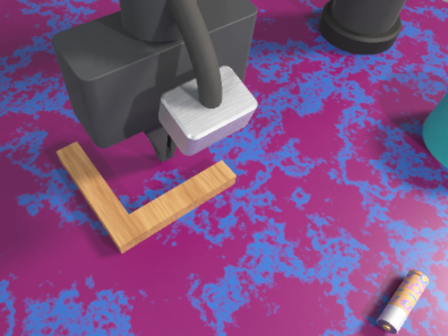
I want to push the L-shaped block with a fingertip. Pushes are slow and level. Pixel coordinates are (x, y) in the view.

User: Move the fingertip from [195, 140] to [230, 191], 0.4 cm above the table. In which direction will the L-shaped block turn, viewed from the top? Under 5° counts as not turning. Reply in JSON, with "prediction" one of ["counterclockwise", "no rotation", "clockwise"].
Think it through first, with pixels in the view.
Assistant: In the view, it goes mostly down.
The center of mass is at [137, 195].
The push's line passes right of the center of mass.
Pushing down, right of the center of mass, turns it clockwise.
Answer: {"prediction": "clockwise"}
